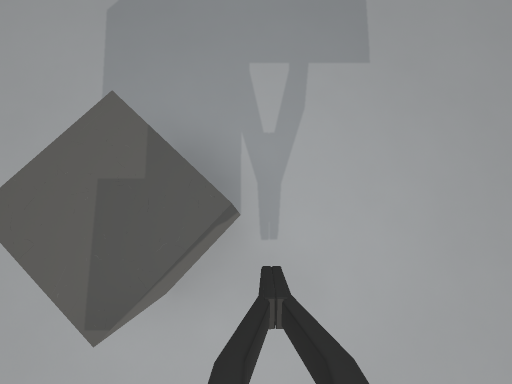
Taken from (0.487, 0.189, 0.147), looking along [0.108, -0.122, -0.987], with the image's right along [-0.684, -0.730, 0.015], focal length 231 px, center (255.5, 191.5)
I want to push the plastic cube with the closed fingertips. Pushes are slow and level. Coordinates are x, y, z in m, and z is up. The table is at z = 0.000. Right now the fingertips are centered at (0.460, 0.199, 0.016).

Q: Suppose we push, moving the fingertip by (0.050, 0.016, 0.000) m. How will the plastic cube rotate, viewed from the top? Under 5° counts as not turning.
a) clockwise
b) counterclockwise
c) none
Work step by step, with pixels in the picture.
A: The push goes from (271, 279) to (188, 232).
In the picture, it goes mostly left.
The center of mass is at (145, 213). Projected to the push's height, it's at (158, 215).
The push's line passes through the center of mass.
Pushing left, through the center of mass, slides it with almost no turn.
Answer: c

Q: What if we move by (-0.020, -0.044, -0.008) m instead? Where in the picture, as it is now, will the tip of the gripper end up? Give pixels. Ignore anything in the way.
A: (347, 248)

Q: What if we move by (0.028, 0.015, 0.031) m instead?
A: (202, 269)

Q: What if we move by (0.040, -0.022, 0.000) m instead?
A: (250, 198)

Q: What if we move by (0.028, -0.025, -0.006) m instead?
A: (269, 210)
